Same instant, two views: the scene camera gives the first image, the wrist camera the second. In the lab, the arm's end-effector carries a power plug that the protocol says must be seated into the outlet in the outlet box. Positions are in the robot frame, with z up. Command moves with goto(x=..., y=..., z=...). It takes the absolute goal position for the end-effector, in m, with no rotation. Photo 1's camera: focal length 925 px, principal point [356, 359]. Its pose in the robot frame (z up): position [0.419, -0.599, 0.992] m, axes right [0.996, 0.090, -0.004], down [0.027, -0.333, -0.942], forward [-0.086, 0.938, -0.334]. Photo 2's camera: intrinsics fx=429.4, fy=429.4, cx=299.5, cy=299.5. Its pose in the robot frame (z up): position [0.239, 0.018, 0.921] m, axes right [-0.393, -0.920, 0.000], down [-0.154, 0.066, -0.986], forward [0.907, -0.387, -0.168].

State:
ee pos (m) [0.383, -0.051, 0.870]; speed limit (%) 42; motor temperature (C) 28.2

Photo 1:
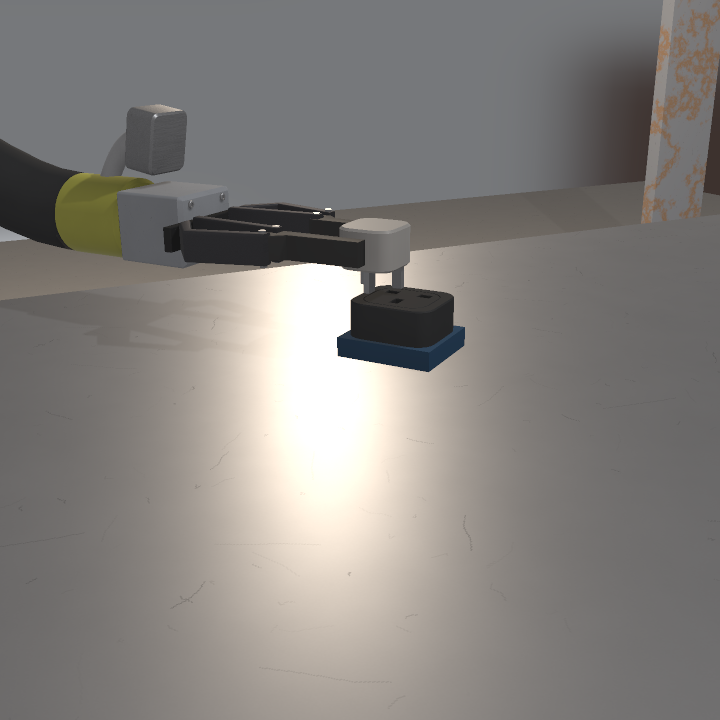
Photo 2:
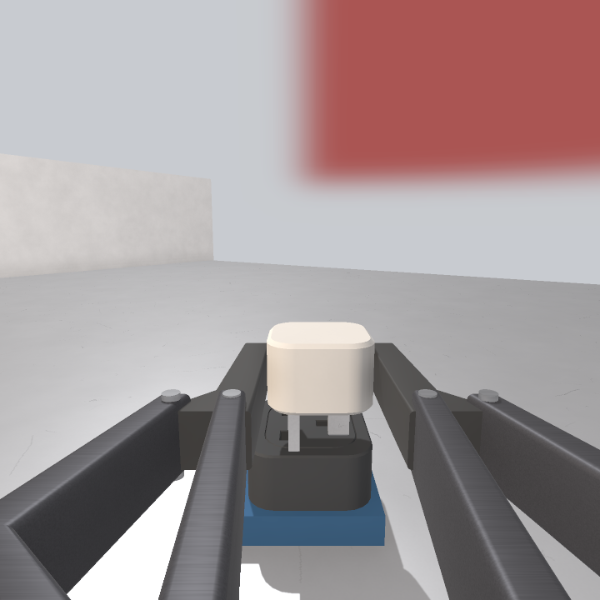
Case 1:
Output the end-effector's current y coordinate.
-0.051
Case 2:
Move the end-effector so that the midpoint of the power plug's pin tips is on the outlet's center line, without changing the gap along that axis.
goto(x=0.400, y=-0.055, z=0.870)
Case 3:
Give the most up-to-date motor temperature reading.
28.2 C
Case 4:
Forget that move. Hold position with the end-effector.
goto(x=0.383, y=-0.051, z=0.870)
